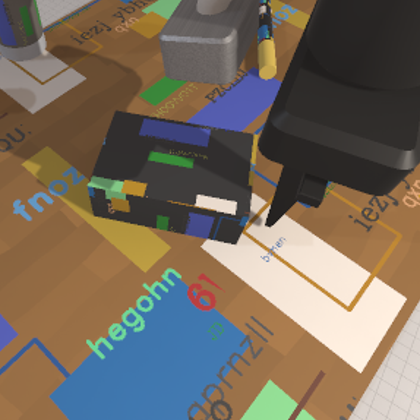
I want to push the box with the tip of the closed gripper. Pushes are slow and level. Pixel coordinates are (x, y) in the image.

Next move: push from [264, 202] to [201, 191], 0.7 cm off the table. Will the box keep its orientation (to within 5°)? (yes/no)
yes
